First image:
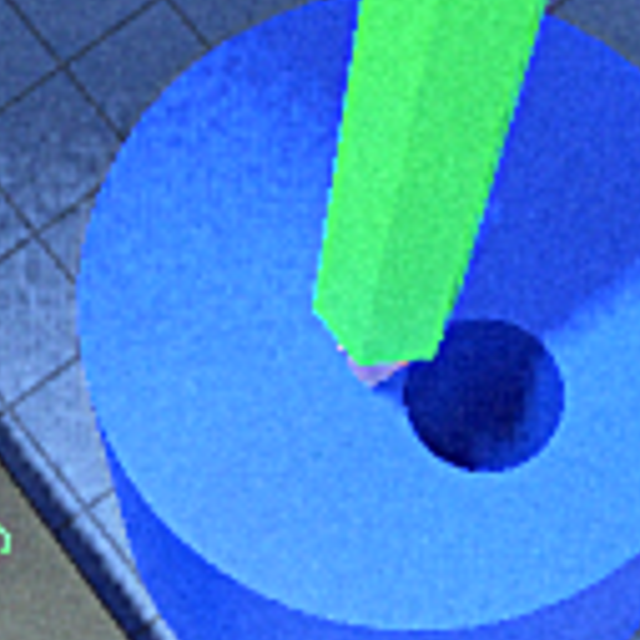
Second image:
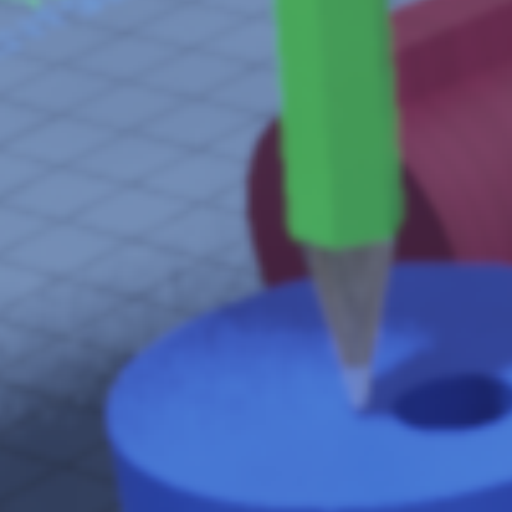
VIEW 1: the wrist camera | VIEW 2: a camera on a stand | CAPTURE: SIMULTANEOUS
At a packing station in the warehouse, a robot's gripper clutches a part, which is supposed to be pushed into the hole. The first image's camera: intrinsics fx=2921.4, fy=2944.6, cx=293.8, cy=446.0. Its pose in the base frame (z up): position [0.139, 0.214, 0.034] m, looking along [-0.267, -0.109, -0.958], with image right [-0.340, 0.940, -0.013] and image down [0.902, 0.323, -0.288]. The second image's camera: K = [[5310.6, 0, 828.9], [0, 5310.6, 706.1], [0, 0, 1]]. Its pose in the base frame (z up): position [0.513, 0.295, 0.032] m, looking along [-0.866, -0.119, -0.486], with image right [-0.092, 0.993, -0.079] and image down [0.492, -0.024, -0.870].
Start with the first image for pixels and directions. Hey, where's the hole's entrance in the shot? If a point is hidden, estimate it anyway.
(484, 395)
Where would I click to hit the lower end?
(367, 381)
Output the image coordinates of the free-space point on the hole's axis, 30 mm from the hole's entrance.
(506, 260)
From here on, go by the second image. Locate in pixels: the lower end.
(359, 405)
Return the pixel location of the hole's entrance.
(457, 403)
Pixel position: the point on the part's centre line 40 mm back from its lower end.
(331, 2)
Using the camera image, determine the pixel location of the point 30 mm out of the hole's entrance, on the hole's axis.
(420, 109)
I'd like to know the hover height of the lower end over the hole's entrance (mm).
1.2 mm
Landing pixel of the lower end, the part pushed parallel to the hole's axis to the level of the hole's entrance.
(360, 417)
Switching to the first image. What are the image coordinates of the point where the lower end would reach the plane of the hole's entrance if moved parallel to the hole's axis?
(367, 386)
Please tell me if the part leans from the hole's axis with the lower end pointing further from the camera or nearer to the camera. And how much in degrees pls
nearer, 1°
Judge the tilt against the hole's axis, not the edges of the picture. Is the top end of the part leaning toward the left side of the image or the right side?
Right side
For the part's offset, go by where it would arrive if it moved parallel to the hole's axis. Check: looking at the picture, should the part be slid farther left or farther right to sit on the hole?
Farther right
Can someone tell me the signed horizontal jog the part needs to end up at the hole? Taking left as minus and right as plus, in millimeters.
+9.1 mm
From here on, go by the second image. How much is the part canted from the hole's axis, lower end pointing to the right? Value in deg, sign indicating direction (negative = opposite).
-3
